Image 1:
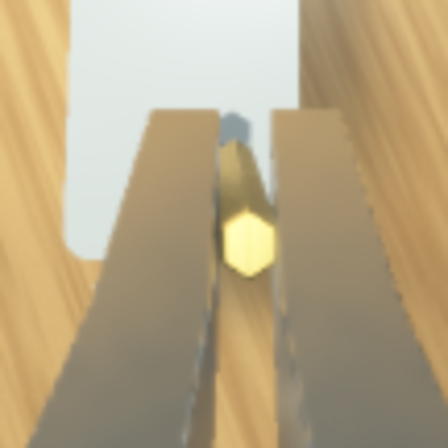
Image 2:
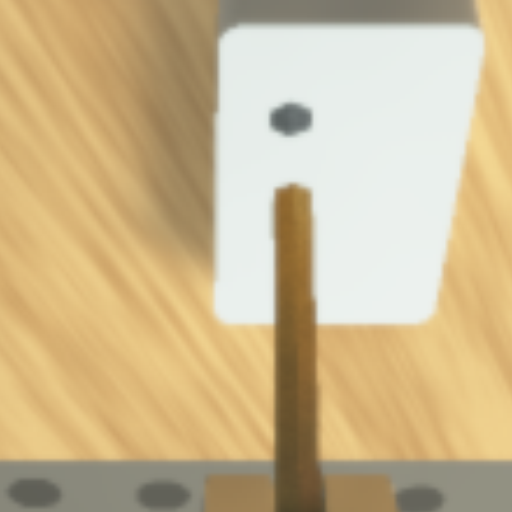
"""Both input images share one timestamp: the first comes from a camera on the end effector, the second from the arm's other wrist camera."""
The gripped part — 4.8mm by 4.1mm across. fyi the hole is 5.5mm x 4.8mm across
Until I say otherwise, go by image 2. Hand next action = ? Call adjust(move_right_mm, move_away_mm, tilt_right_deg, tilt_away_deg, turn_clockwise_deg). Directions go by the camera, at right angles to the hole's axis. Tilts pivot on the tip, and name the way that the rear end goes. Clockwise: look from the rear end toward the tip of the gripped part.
adjust(0.3, 0.8, 2, -5, 0)
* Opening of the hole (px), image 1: [232, 134]
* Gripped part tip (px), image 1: [234, 161]
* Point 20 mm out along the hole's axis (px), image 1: [230, 168]
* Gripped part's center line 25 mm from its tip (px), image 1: [239, 187]
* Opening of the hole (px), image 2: [290, 119]
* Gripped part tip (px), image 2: [292, 194]
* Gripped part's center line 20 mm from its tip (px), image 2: [295, 350]
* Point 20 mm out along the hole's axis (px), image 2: [299, 250]
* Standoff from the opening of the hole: 12.5 mm
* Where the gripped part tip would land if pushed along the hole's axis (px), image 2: [287, 114]
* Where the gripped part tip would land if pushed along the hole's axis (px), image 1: [235, 140]
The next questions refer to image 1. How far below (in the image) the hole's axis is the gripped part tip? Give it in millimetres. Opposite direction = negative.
0.7
